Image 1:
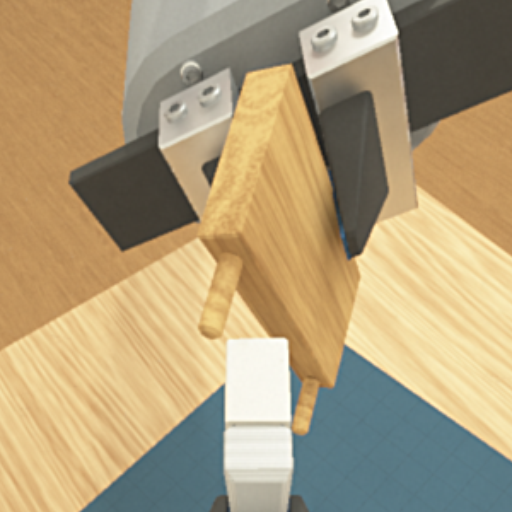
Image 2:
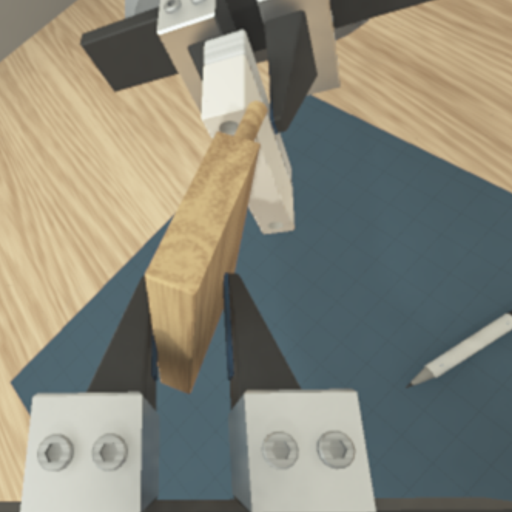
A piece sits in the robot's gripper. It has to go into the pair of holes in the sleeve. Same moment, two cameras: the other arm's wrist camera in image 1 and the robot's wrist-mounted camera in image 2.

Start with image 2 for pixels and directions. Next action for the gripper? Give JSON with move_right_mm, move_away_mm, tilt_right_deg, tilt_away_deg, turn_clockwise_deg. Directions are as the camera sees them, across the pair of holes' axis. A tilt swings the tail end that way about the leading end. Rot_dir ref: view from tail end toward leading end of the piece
{"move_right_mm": 2.6, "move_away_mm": 6.1, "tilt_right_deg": 18, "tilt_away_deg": 9, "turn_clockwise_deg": -21}
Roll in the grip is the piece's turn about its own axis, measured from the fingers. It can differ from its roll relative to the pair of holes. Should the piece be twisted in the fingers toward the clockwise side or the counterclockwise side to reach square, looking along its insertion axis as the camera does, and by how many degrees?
the counterclockwise side, 2 degrees
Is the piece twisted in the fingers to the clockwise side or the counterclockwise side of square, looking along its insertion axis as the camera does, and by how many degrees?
the clockwise side, 2 degrees
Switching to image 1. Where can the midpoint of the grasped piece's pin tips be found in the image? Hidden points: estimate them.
[262, 393]
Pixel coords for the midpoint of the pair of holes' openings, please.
[257, 423]
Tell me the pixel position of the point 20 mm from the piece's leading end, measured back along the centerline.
[287, 303]
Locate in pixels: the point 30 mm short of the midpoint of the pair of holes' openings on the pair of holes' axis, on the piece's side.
[256, 309]
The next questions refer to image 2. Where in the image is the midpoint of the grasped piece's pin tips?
[245, 181]
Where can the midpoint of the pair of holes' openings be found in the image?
[255, 184]
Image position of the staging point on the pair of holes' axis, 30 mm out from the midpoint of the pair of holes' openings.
[257, 295]
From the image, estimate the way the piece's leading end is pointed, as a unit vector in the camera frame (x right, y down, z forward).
[0.38, -0.79, 0.47]
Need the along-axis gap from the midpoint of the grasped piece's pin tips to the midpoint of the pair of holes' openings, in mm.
3
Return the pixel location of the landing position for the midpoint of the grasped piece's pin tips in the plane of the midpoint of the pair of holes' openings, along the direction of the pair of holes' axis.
[245, 171]
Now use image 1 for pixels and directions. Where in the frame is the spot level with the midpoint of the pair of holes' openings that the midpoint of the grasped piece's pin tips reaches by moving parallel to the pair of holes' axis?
[263, 407]
